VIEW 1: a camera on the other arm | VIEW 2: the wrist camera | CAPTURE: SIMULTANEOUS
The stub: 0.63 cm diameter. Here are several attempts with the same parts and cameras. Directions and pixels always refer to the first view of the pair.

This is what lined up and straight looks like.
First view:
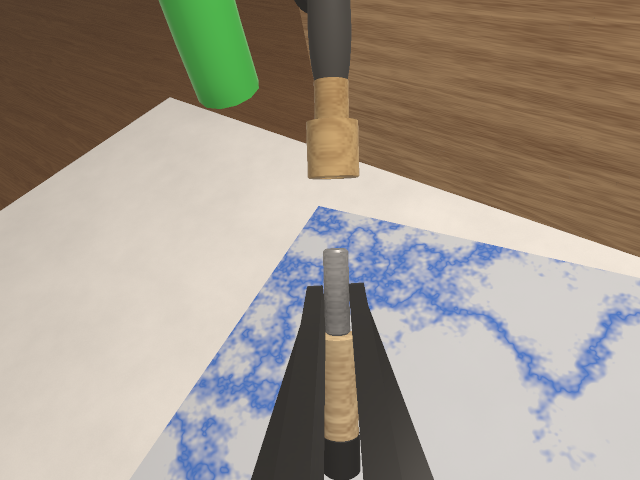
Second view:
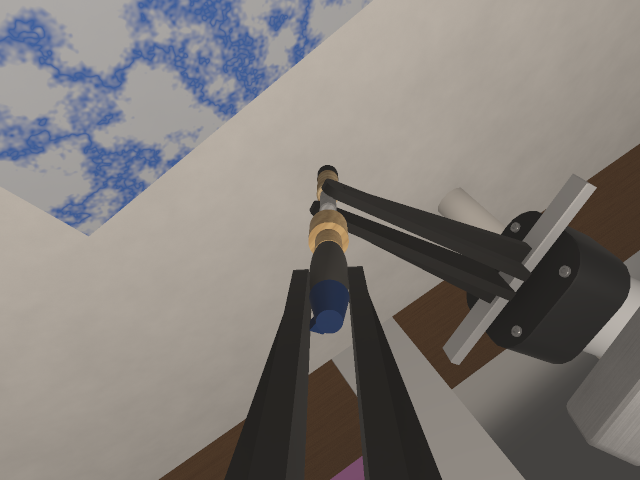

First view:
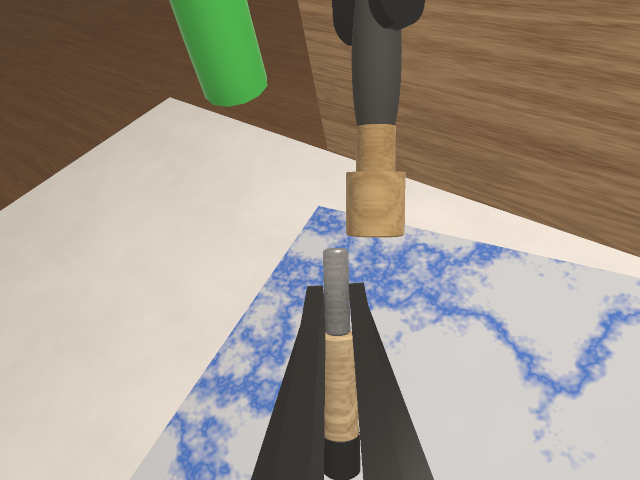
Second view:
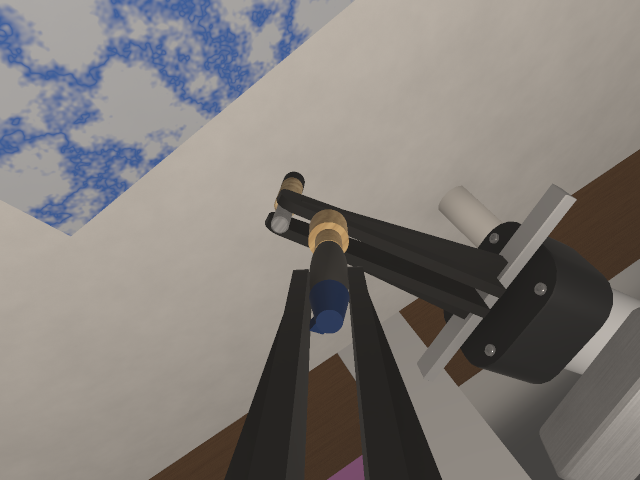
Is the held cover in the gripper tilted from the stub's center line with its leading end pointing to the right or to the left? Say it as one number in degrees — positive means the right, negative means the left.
-1.6

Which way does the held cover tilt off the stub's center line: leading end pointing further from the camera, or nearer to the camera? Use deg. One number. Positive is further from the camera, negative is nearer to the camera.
1.0

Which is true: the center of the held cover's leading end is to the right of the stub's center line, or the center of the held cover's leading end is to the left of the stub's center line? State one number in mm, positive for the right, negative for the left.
9.1

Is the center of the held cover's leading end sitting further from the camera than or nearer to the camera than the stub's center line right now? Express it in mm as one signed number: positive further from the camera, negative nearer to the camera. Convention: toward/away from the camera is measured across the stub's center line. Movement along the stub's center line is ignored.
-14.1
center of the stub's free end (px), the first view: [335, 248]
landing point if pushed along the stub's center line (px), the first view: [375, 253]

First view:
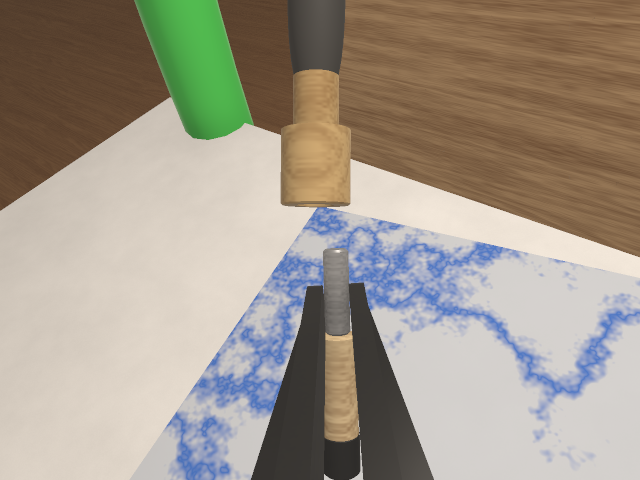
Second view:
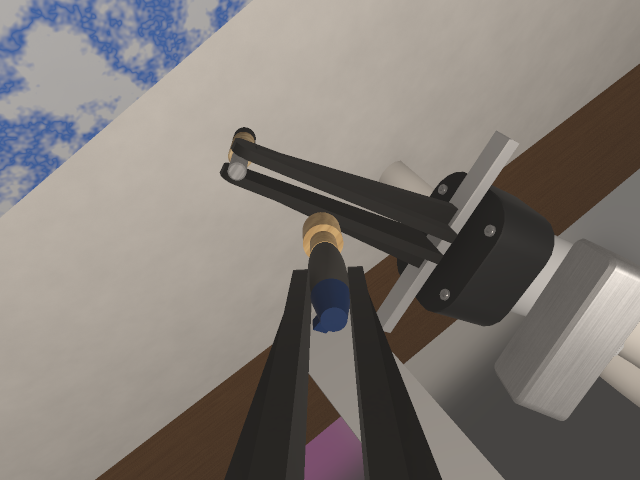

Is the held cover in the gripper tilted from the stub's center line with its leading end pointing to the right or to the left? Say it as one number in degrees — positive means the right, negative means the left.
-1.9

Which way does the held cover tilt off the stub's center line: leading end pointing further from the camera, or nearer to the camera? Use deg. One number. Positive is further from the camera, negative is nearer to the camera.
-4.0

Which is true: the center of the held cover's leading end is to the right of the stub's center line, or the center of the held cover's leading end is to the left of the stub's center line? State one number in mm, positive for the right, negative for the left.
-3.9

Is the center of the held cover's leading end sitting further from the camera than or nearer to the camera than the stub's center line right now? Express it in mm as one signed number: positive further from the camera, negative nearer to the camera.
-32.4
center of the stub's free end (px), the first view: [335, 248]
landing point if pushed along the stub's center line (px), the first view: [317, 265]

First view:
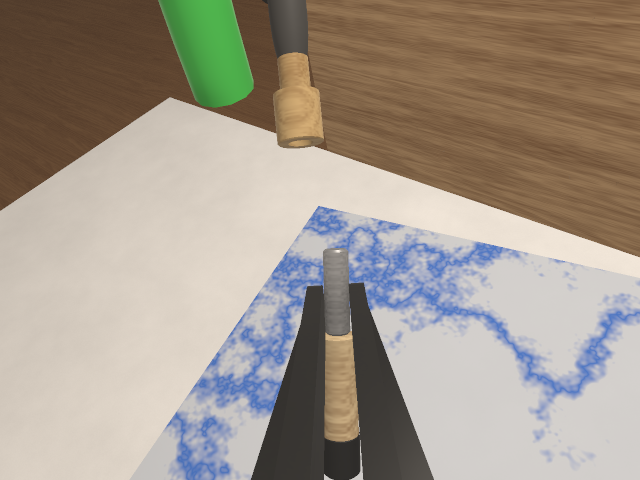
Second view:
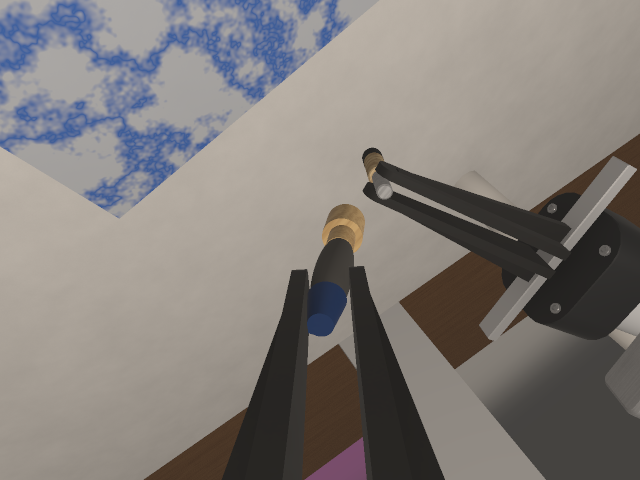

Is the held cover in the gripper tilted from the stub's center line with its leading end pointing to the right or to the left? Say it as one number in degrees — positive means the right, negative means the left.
4.0

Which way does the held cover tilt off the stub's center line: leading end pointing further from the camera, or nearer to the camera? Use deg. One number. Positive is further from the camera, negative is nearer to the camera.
-6.3

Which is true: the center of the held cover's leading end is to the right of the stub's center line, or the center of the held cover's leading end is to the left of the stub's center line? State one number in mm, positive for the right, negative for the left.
-8.1

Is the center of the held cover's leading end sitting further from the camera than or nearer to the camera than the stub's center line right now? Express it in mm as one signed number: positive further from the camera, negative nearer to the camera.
13.6
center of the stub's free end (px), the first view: [335, 248]
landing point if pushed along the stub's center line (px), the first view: [304, 245]

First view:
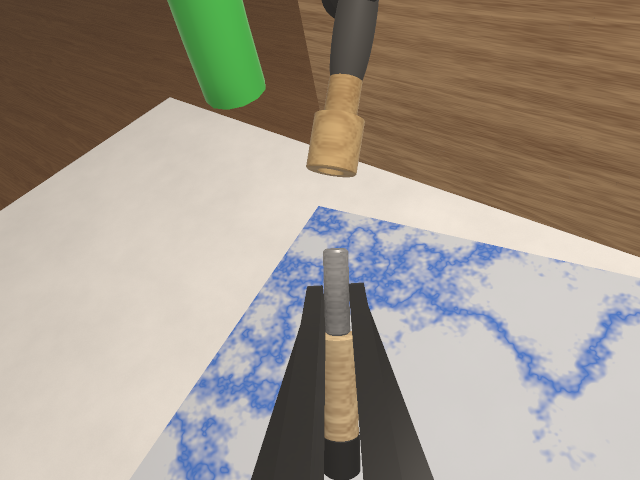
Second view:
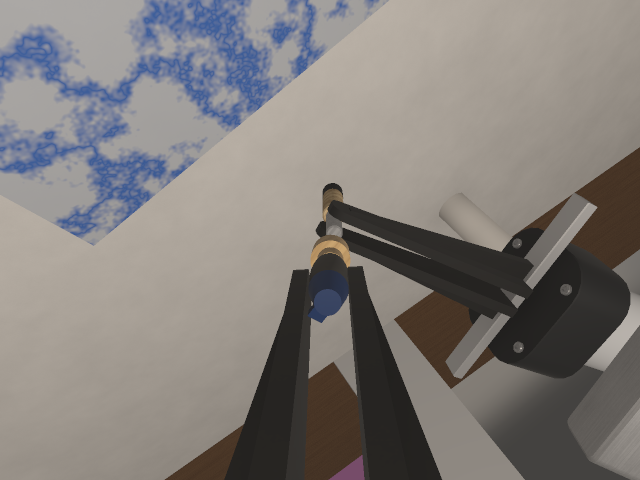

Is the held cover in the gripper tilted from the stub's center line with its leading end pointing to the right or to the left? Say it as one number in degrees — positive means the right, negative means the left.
-10.7

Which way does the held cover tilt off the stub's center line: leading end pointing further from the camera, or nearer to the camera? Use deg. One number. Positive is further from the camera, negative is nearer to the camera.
-6.8

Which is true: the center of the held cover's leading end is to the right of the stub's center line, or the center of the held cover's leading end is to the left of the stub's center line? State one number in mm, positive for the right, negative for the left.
-0.6

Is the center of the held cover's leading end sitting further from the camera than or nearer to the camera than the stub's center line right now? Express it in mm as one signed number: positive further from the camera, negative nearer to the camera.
1.4
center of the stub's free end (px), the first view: [335, 248]
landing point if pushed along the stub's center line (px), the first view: [333, 248]
